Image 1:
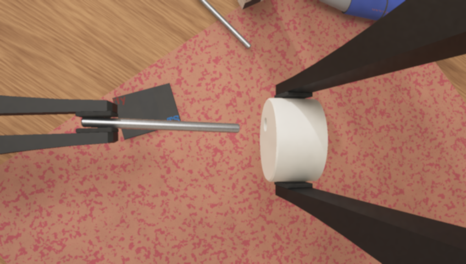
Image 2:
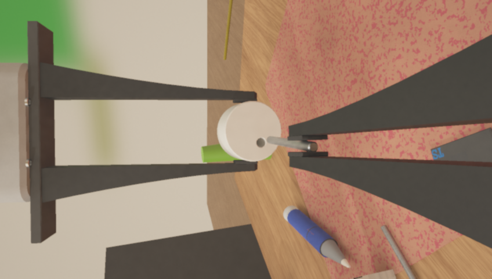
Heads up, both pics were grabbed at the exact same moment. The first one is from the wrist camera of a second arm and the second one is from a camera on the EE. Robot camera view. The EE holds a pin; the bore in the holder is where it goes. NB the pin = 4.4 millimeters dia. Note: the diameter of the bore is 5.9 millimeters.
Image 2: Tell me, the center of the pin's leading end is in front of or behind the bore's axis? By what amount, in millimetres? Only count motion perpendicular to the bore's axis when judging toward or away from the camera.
behind, 1.2 mm

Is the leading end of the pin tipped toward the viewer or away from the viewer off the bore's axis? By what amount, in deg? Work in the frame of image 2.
away, 6°

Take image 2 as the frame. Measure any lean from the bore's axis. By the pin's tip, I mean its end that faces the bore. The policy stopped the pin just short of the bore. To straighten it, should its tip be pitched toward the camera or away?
Its tip should be pitched toward the camera.

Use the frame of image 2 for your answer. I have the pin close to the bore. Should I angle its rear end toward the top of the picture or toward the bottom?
Top

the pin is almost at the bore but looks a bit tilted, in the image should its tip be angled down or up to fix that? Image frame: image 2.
its tip should be angled down.
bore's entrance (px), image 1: (265, 124)
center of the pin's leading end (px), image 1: (239, 128)
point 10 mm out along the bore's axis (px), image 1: (243, 124)
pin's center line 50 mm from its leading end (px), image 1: (124, 123)
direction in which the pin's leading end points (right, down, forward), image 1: [0.98, 0.04, 0.20]
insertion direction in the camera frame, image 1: [0.99, 0.01, 0.11]
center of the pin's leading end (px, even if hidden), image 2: (270, 139)
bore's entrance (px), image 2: (261, 142)
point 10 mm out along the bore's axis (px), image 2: (266, 142)
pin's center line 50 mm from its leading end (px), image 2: (299, 144)
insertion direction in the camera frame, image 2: [-0.29, -0.01, 0.96]
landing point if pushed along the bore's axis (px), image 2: (263, 139)
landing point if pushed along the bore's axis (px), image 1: (264, 128)
